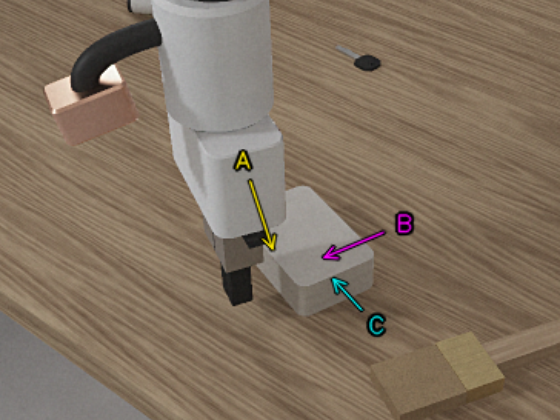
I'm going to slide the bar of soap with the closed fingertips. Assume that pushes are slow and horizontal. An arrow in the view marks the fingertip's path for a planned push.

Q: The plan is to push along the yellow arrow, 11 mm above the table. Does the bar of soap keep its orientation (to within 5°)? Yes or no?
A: No
